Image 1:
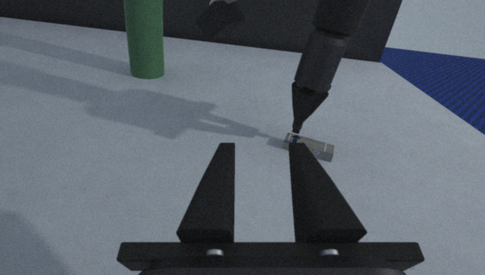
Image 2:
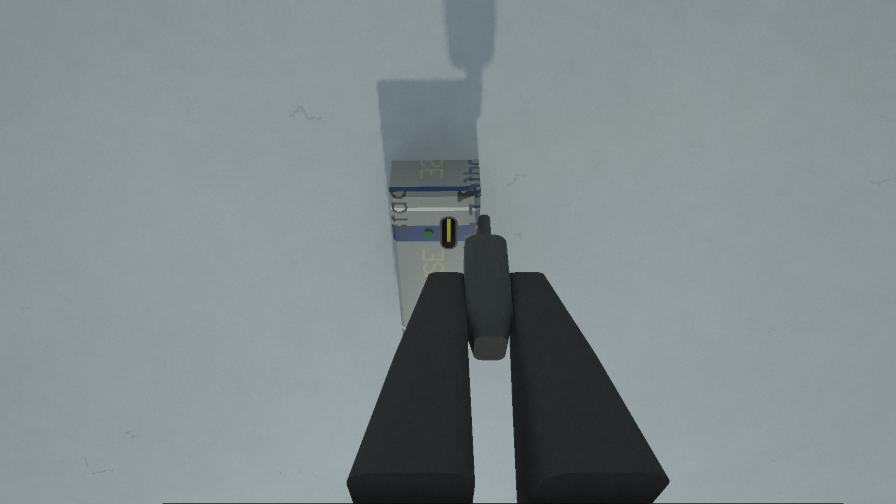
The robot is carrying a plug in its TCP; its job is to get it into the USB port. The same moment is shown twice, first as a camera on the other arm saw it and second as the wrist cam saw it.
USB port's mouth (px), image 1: (296, 137)
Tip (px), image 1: (295, 132)
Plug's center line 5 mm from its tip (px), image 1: (296, 128)
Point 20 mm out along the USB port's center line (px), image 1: (300, 121)
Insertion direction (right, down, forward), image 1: [-0.10, 0.85, 0.52]
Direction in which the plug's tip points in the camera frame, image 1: [-0.12, 0.84, 0.53]
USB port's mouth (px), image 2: (448, 233)
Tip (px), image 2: (483, 228)
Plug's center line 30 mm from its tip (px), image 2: (489, 345)
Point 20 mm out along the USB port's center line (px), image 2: (449, 304)
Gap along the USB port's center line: 1.4 mm
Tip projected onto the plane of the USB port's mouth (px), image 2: (483, 223)
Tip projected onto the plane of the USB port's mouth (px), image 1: (295, 133)
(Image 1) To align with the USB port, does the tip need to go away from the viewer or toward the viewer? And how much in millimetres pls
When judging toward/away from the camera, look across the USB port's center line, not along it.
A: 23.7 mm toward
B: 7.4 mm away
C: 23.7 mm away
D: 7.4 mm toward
D
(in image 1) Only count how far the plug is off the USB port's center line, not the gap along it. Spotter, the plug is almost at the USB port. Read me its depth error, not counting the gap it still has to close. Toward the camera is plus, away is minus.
-7.4 mm
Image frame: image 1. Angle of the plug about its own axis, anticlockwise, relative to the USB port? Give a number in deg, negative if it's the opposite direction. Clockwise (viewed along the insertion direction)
-1
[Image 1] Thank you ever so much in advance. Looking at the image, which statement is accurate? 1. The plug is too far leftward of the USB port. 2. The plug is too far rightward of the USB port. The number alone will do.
1
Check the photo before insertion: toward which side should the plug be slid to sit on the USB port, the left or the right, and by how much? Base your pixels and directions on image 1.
The right, 2.0 mm
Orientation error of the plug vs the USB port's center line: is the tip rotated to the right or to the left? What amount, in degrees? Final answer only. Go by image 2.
Right, 1 degree
